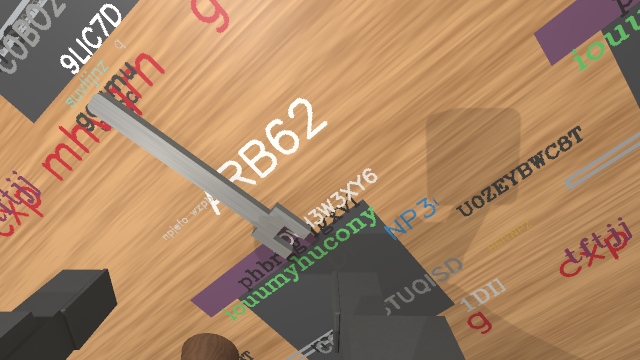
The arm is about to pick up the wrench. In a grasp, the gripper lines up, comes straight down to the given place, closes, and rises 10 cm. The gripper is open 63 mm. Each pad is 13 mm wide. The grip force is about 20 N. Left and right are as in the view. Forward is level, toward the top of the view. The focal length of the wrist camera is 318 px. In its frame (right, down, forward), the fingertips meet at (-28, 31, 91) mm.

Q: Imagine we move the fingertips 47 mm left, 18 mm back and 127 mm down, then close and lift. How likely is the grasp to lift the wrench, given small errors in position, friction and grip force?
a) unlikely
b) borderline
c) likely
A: c

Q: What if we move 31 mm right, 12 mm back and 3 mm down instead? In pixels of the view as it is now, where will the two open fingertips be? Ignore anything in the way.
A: (227, 311) and (430, 314)
